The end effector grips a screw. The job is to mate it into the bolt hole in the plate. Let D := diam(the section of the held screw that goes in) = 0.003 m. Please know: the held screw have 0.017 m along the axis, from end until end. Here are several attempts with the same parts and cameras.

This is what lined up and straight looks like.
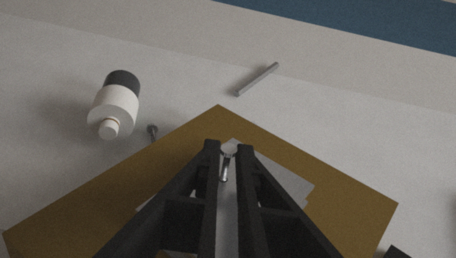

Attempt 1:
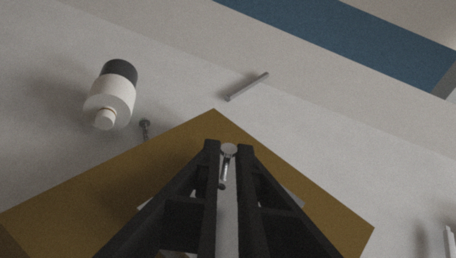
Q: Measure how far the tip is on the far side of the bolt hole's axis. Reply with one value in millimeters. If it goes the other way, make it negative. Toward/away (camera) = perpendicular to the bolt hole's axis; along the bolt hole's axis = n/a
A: -1.0

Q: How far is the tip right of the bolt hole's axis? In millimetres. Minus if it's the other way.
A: -0.7

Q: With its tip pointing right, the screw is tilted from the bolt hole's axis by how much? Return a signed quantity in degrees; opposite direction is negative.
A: 10
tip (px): [223, 178]
